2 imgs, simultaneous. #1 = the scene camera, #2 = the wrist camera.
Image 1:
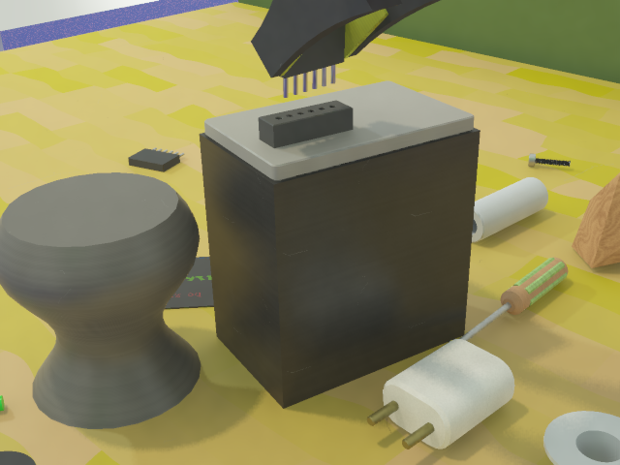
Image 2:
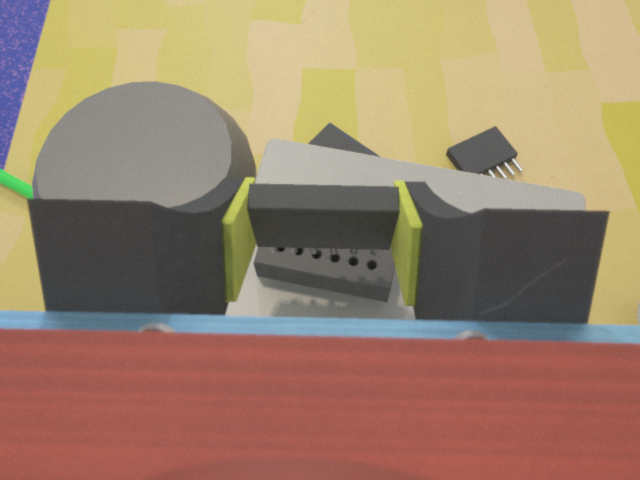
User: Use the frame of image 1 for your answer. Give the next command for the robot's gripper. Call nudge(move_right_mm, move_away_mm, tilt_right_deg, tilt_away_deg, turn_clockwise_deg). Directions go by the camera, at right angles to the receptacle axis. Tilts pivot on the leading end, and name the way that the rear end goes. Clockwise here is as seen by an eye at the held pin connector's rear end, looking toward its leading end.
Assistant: nudge(-1.7, 2.6, -2, 2, 11)
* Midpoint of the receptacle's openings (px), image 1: (306, 112)
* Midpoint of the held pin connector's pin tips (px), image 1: (309, 89)
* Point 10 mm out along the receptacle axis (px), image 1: (305, 88)
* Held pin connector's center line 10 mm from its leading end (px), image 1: (310, 65)
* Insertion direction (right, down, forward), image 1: [0.02, 0.89, 0.46]
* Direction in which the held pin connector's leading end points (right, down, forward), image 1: [-0.01, 0.88, 0.48]
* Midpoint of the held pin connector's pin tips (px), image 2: (323, 250)
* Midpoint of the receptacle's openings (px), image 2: (325, 255)
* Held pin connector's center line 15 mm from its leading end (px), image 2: (323, 226)
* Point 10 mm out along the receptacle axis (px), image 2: (325, 240)
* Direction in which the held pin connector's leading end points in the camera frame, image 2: [0.00, 0.41, 0.91]
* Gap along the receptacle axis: 1.01 cm
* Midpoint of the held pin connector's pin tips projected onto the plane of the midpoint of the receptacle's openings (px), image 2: (323, 266)
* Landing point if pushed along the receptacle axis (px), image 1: (310, 114)
